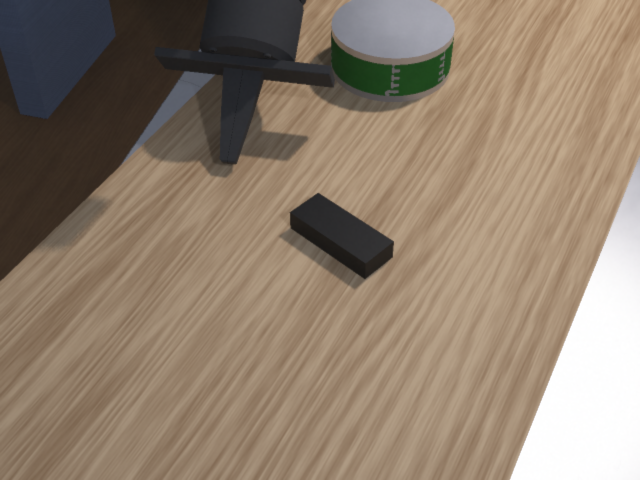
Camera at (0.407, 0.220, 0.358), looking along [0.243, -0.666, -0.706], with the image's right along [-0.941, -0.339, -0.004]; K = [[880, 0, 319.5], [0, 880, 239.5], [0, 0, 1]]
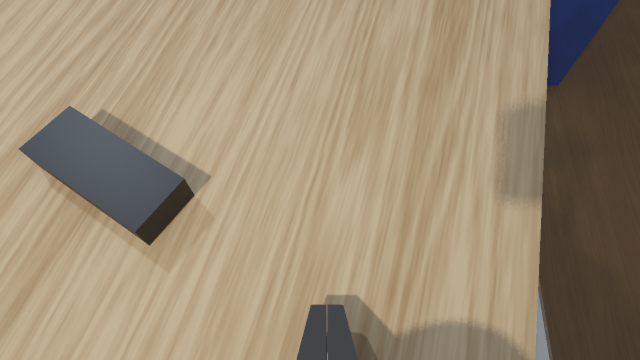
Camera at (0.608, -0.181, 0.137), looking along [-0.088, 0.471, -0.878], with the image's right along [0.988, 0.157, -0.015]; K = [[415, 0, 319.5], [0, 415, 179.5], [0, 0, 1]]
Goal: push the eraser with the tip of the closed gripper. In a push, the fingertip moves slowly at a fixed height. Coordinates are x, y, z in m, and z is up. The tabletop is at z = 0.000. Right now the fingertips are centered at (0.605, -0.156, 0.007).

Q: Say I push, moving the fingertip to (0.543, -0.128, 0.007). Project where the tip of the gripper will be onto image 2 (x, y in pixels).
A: (164, 201)

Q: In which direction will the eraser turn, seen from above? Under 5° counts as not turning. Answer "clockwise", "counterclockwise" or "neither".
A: neither

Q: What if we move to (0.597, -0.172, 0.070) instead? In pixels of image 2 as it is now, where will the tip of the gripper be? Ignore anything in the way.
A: (258, 326)

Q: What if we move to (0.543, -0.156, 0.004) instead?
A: (138, 281)

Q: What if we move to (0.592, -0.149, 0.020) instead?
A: (287, 269)

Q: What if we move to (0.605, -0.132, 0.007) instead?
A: (337, 237)
